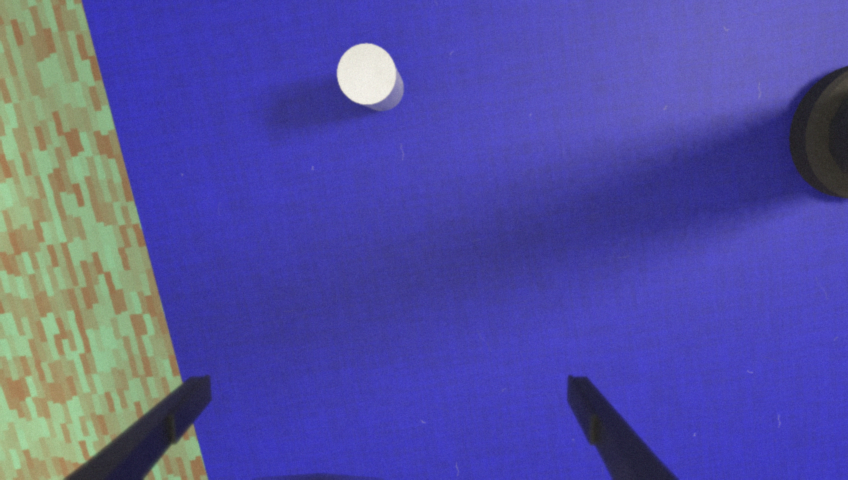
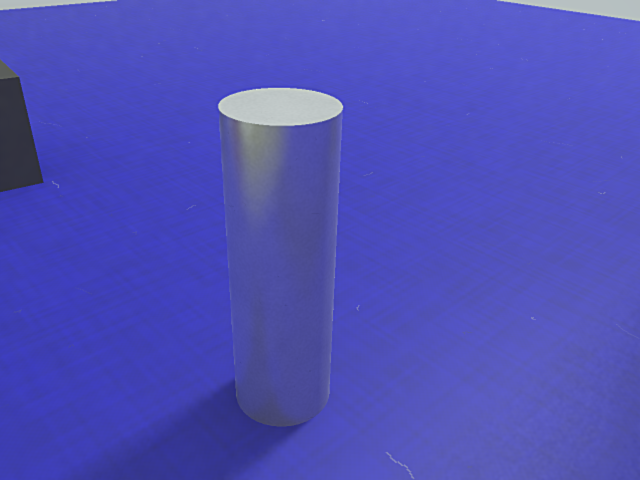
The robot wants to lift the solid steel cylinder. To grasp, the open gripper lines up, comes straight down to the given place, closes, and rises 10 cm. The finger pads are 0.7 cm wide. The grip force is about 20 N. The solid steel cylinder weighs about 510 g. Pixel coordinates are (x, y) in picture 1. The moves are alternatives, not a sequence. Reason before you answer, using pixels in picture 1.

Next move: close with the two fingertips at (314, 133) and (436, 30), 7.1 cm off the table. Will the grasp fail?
Way in: clear.
The fingers overlap it by 2.3 cm from their tips.
Width at the pads: 2.9 cm
Once gripped, the pads press on it head-on.
Weight: about 510 g
Center of mass: (375, 82), 0.3 cm horizontally from the middle of where it's gripped
The pads can hold that.
Answer: No.

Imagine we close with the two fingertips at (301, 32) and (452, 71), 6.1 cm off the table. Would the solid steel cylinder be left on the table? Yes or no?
Way in: clear.
The fingers overlap it by 3.3 cm from their tips.
They meet a corner or a slope.
That's too steep for friction to hold.
Answer: Yes

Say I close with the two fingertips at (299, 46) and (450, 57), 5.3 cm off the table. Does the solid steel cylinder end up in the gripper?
Way in: clear.
The fingers overlap it by 4.1 cm from their tips.
They meet a corner or a slope.
That's too steep for friction to hold.
Answer: No.

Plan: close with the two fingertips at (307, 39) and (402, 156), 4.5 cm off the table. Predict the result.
Way in: clear.
The fingers overlap it by 4.8 cm from their tips.
They meet a corner or a slope.
That's too steep for friction to hold.
Answer: It slips out as the fingers close.

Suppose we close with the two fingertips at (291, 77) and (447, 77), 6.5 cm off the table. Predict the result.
Way in: clear.
The fingers overlap it by 2.9 cm from their tips.
Width at the pads: 3.0 cm
Once gripped, the pads press on it head-on.
Weight: about 510 g
Center of mass: (375, 82), 0.1 cm horizontally from the middle of where it's gripped
The pads can hold that.
Answer: It's held firmly, and lifts cleanly.

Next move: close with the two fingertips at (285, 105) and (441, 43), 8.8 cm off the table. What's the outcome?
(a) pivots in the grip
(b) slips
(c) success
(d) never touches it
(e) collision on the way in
Way in: clear.
The fingers overlap it by 0.6 cm from their tips.
Width at the pads: 2.9 cm
Once gripped, the pads press on it head-on.
Weight: about 510 g
Center of mass: (375, 82), 0.1 cm horizontally from the middle of where it's gripped
The pads can hold that.
Answer: c
